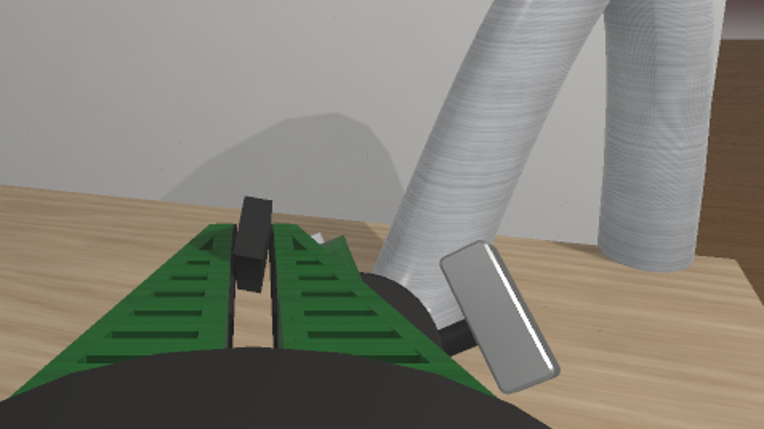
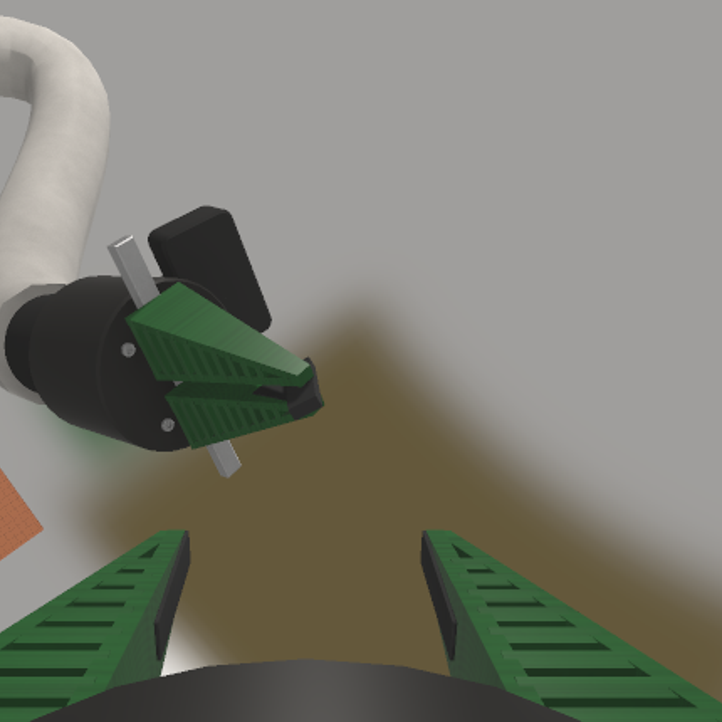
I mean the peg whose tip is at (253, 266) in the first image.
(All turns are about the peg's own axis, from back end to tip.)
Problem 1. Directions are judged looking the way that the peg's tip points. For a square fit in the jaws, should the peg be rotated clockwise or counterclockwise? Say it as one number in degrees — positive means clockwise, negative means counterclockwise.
-10
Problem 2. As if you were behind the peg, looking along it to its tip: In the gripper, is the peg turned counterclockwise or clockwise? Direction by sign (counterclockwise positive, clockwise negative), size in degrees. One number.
-10
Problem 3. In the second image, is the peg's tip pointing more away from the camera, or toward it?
Toward
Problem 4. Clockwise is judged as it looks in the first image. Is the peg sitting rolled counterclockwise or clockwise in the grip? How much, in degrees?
Clockwise, 10°
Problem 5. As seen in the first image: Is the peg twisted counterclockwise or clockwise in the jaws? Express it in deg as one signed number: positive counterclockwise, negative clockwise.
-10
